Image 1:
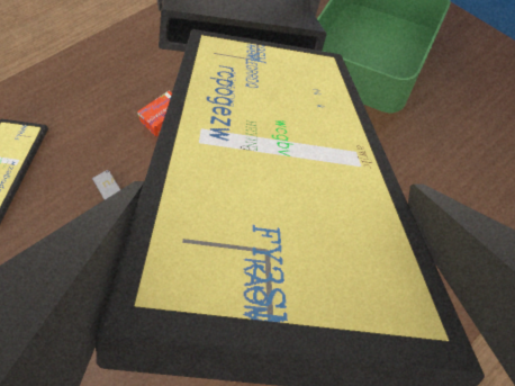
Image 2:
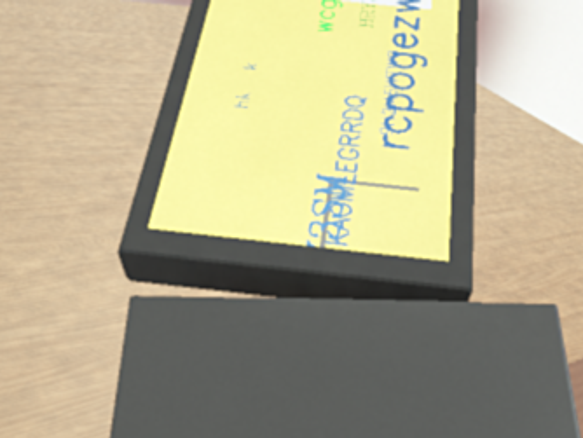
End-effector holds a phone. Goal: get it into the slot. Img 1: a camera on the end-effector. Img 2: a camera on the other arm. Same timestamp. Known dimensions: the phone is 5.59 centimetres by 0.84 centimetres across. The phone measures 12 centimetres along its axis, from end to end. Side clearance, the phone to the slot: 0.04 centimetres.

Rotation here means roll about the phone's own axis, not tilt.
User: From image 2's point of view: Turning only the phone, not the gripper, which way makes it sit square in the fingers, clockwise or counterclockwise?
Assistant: Clockwise

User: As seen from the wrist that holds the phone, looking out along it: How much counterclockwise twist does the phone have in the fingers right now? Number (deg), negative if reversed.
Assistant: -9.3

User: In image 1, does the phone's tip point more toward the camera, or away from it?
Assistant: Away
